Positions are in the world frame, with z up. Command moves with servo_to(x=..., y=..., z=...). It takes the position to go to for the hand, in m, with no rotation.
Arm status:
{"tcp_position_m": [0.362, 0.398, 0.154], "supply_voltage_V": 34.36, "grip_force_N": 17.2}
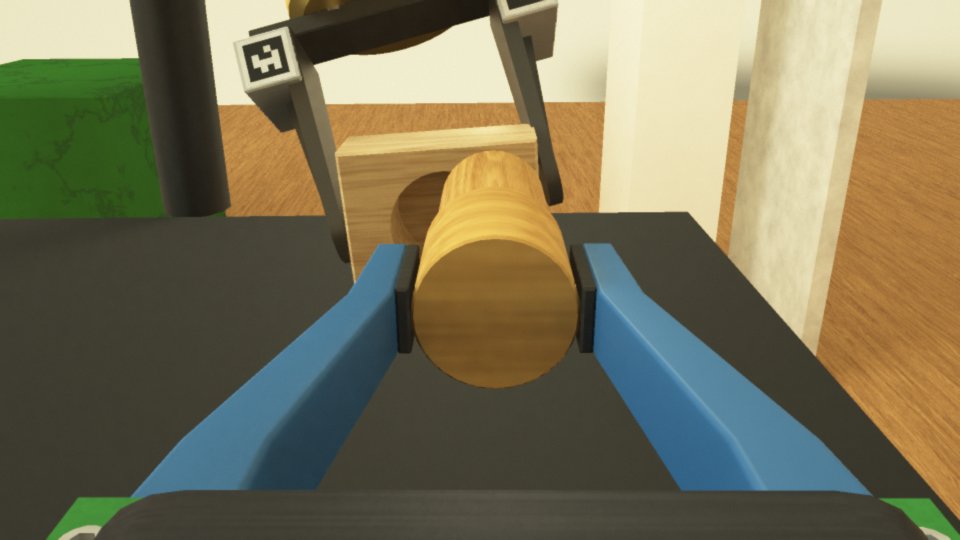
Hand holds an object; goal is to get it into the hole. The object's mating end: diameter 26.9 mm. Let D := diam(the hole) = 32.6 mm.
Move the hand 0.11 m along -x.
servo_to(x=0.252, y=0.398, z=0.154)
